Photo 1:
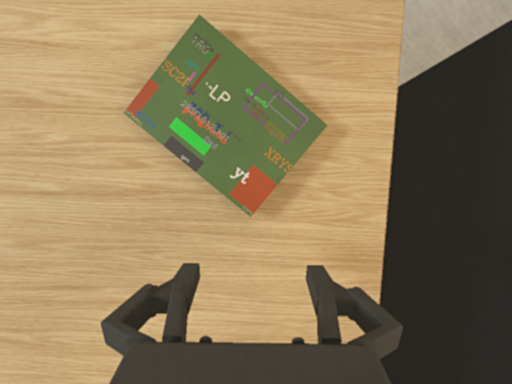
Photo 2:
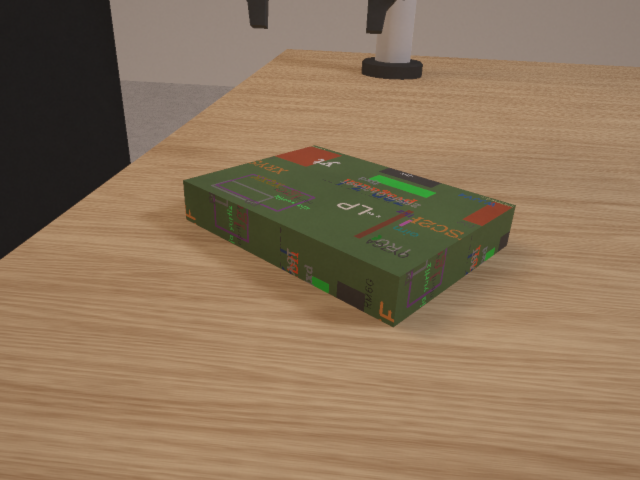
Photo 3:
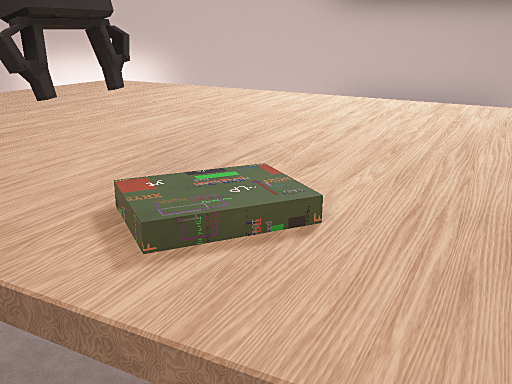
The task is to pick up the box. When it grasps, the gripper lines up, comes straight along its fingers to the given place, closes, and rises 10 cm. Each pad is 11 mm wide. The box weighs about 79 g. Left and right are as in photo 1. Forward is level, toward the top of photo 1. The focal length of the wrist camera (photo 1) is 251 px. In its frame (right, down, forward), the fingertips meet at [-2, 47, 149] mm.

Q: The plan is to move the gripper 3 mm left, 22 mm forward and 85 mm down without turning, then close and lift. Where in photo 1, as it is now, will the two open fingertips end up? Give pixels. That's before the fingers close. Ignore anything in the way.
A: [216, 211] and [284, 212]

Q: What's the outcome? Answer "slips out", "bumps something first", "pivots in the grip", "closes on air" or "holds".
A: slips out

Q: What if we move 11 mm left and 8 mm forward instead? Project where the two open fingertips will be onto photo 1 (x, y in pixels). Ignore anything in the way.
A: [180, 258] and [287, 259]

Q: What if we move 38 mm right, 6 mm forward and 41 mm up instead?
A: [268, 294] and [414, 296]

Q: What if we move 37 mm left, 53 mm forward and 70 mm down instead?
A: [174, 177] and [247, 179]

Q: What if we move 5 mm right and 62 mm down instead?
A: [222, 241] and [297, 242]
